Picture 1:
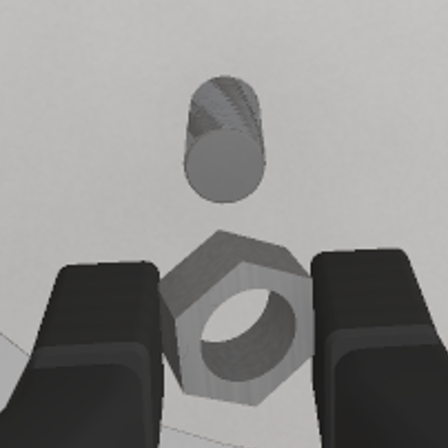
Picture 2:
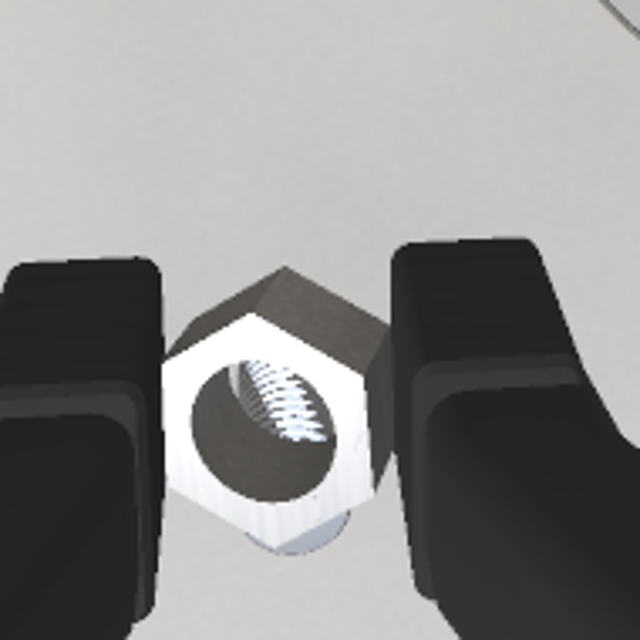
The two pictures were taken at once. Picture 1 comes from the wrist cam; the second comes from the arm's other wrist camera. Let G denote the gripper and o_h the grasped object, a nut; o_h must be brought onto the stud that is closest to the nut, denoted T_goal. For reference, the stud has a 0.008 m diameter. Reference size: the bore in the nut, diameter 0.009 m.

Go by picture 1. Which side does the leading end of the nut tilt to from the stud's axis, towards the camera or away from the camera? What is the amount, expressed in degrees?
towards, 2°
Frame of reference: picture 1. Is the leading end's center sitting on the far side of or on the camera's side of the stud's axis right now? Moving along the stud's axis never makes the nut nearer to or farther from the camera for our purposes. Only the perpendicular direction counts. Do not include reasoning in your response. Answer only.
far side
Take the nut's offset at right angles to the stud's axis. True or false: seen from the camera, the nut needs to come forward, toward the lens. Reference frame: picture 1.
True
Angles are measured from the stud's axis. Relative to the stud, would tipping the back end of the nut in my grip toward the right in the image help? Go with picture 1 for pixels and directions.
No
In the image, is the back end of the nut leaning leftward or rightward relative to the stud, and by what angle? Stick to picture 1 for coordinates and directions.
Rightward, 18°
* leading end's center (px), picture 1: [224, 298]
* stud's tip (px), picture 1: [224, 167]
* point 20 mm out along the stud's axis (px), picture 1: [225, 262]
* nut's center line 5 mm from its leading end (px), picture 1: [242, 325]
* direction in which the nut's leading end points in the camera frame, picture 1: [-0.41, -0.22, 0.89]
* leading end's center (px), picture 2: [296, 375]
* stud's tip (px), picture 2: [294, 505]
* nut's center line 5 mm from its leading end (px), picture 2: [272, 416]
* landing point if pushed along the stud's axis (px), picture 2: [295, 344]
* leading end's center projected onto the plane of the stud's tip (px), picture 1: [224, 279]
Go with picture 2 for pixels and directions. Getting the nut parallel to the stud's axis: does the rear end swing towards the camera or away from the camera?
away
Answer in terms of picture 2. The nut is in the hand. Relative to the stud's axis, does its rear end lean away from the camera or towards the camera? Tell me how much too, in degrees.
towards, 3°
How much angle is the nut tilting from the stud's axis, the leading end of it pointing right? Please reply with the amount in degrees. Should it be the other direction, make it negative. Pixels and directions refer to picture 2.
+18
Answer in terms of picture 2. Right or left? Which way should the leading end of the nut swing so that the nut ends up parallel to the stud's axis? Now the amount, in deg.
left, 18°
